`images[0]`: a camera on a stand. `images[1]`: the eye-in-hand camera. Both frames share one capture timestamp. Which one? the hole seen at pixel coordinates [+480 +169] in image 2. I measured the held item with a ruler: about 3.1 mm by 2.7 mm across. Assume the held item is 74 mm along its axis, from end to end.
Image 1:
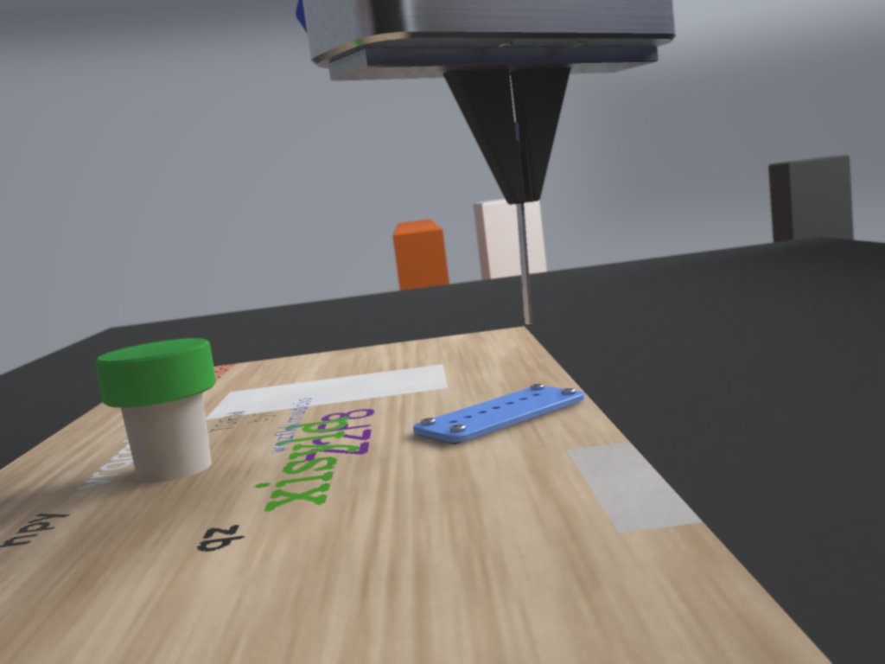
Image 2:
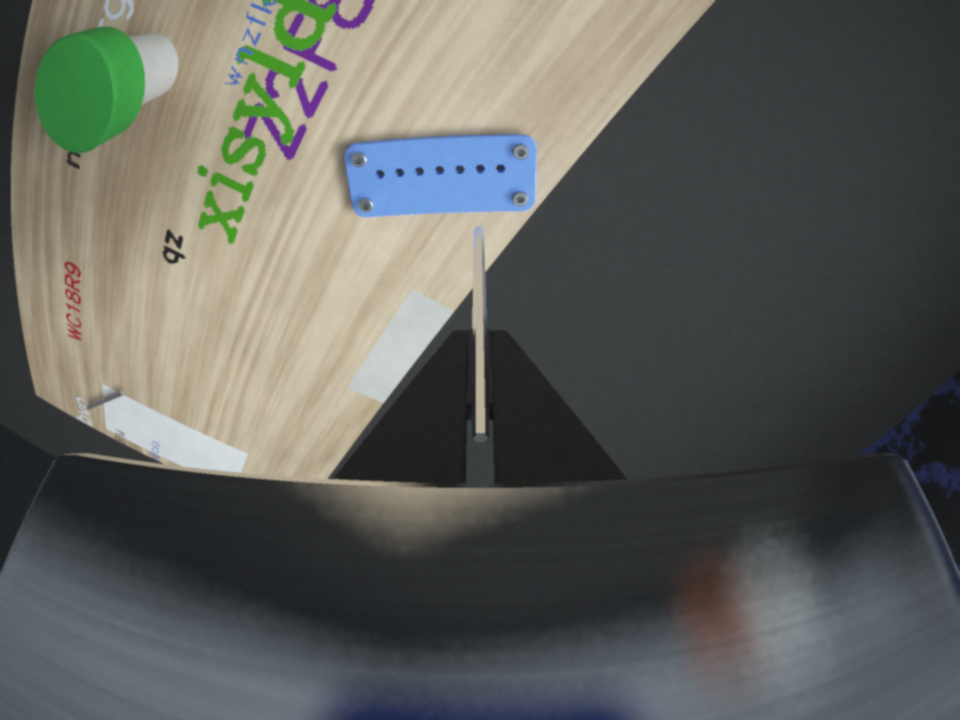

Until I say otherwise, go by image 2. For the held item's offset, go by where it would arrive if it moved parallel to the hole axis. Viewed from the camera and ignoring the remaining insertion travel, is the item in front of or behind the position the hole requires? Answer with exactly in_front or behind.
behind

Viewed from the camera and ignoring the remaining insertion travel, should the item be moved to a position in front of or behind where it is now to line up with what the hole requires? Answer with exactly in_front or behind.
in_front

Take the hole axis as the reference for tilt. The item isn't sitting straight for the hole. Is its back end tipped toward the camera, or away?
Away
